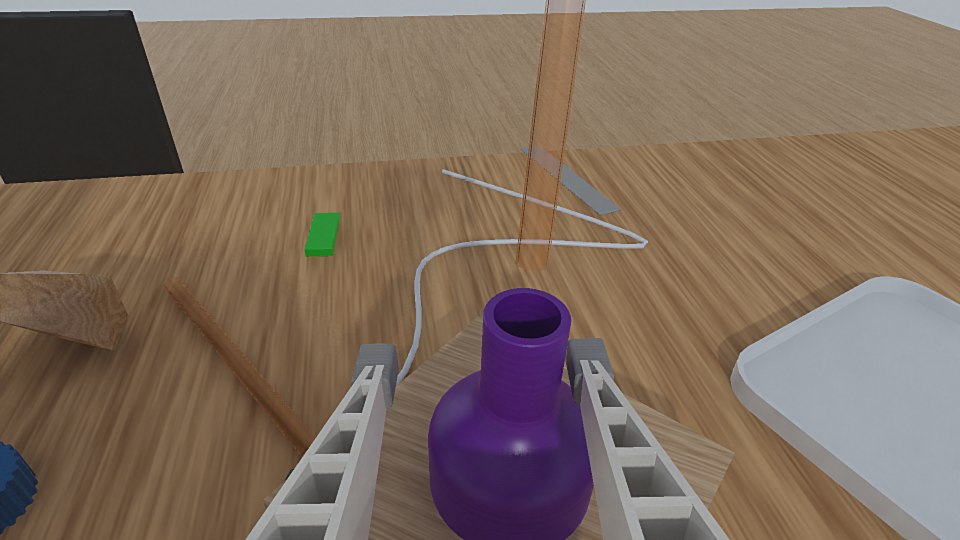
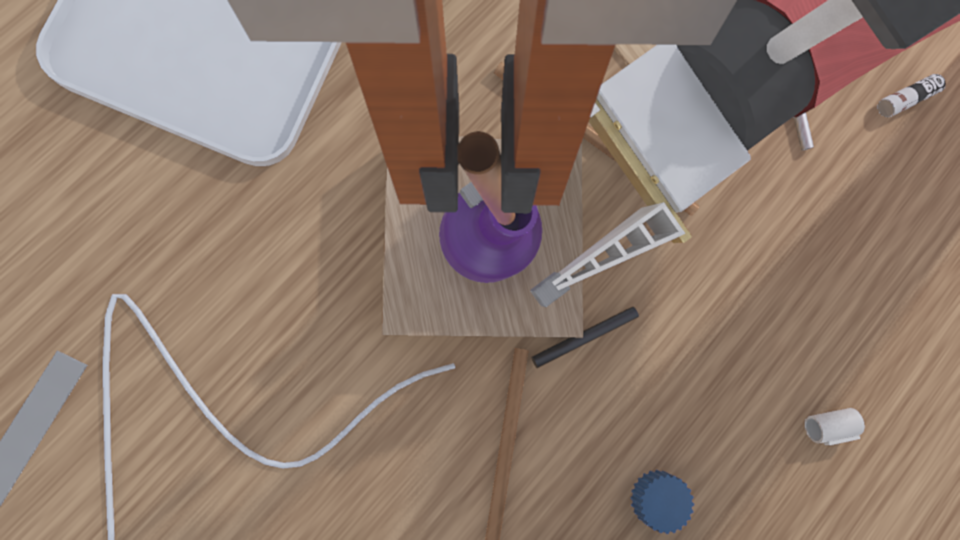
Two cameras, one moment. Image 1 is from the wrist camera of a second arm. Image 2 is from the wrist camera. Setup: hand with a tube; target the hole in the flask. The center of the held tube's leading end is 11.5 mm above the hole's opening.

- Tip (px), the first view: (531,264)
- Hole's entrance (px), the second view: (513,211)
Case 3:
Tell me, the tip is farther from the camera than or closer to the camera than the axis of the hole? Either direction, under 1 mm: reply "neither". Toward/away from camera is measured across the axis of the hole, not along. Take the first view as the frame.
Farther
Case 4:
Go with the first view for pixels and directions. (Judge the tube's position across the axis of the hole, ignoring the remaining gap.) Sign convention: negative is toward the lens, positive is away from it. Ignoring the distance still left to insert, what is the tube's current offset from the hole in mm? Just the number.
7.7
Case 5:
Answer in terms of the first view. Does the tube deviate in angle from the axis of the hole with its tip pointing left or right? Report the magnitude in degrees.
1.2° left
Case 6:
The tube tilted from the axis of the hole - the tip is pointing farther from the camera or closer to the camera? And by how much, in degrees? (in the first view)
14.9° closer
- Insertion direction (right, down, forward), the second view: [-0.17, 0.10, 0.98]
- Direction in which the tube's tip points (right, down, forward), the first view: [-0.08, 0.92, 0.39]
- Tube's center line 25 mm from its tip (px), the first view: (543,173)
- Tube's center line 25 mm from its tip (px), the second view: (503,210)
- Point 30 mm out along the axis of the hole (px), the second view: (528,199)
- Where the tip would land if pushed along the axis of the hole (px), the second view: (500,219)
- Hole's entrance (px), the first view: (527,314)
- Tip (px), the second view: (505,215)
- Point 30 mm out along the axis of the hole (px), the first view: (537,221)
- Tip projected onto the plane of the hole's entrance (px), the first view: (528,296)
